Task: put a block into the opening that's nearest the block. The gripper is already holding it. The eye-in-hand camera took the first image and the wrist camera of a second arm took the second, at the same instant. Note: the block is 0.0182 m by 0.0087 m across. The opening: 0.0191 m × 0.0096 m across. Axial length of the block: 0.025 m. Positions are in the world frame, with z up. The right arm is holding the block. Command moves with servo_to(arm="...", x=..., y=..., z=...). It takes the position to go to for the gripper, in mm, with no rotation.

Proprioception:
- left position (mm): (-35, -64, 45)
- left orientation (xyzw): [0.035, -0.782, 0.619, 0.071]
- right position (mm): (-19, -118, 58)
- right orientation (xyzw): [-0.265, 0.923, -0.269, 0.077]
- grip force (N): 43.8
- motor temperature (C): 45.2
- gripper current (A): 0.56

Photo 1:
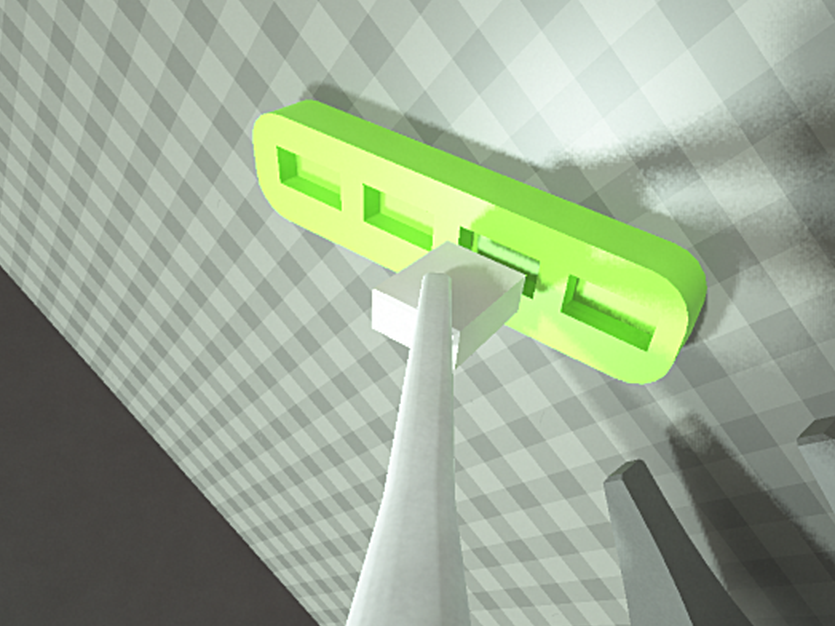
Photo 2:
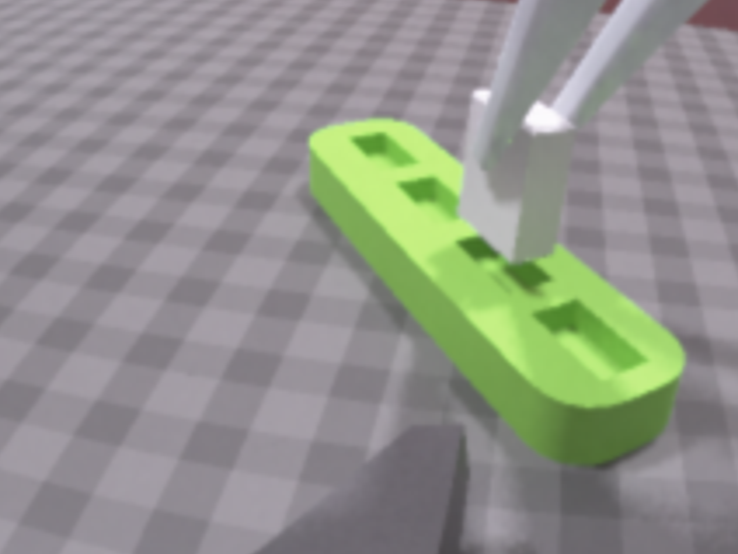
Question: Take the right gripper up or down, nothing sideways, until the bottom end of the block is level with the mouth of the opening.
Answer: servo_to(arm="right", x=-19, y=-118, z=53)
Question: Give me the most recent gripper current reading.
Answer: 0.56 A
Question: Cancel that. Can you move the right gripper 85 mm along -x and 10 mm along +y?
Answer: servo_to(arm="right", x=-104, y=-108, z=58)
